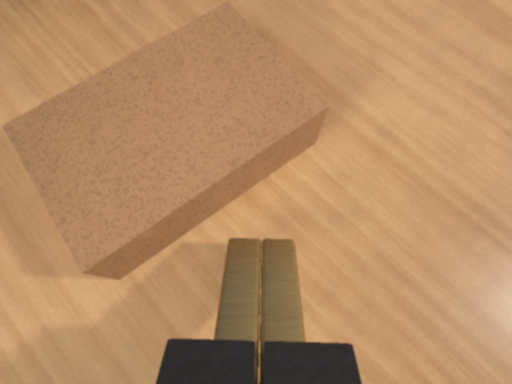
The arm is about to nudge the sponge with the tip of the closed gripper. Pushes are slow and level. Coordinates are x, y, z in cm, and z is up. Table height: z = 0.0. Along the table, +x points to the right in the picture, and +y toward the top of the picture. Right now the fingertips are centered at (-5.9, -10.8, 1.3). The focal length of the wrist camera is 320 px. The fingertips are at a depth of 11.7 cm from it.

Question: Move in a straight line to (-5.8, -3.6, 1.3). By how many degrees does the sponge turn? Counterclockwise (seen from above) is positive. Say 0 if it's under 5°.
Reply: 33

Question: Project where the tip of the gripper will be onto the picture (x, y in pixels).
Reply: (264, 84)
